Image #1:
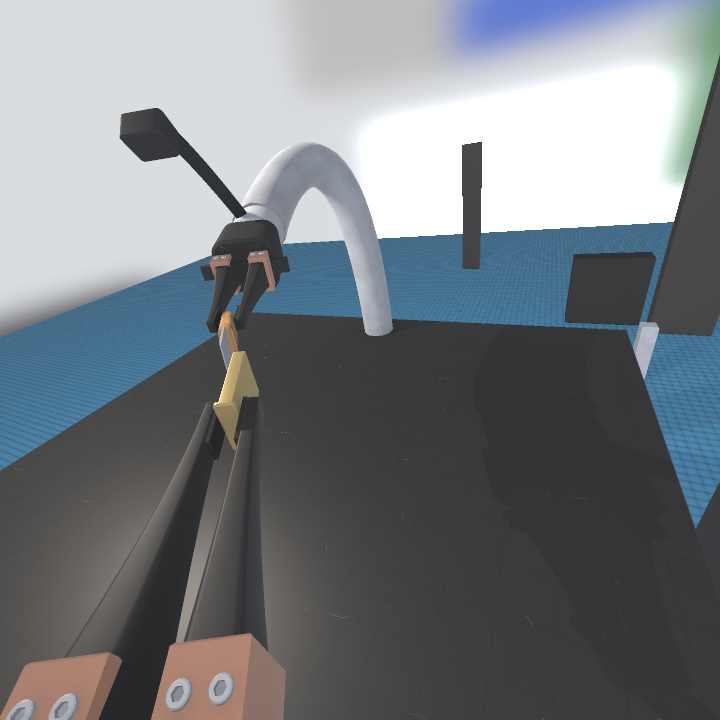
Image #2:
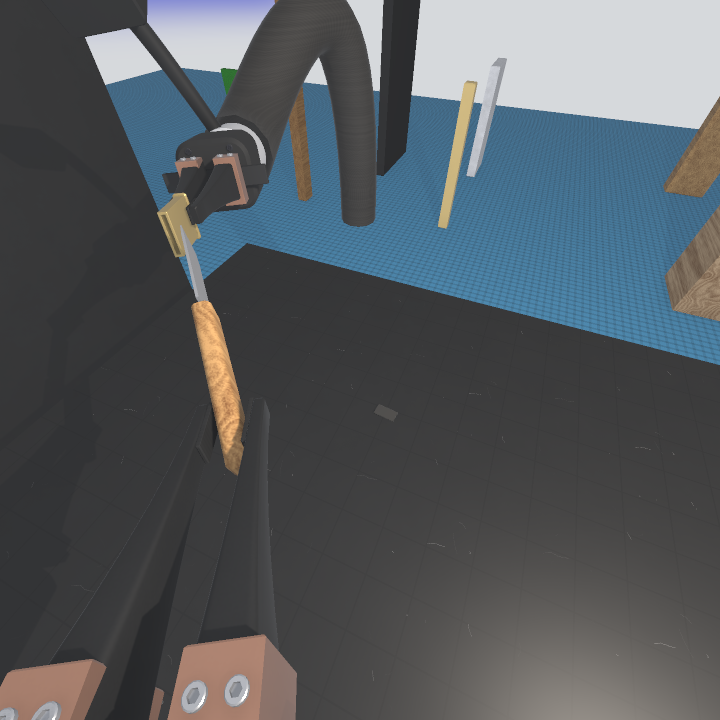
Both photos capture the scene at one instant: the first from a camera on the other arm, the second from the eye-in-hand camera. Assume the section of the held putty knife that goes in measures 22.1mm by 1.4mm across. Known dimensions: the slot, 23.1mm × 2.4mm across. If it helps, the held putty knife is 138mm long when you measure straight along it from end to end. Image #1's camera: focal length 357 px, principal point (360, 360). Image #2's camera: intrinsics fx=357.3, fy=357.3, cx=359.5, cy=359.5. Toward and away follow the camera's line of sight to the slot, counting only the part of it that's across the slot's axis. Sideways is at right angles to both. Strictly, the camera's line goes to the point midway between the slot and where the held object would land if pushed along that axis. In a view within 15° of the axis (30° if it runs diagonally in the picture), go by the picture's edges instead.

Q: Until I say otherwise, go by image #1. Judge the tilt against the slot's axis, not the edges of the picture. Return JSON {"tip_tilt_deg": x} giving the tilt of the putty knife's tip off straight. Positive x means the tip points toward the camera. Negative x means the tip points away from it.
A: {"tip_tilt_deg": 26}
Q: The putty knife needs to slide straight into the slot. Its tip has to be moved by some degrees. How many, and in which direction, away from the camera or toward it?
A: 26 degrees, away from the camera.
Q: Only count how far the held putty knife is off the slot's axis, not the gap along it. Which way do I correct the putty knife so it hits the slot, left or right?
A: right
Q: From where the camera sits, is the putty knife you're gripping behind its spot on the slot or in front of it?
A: Behind
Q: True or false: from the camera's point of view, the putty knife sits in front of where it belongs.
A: False
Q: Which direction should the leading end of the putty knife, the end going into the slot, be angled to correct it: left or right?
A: left
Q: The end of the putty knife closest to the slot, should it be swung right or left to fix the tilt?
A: It should be swung left.
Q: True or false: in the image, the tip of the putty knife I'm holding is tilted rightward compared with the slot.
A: True
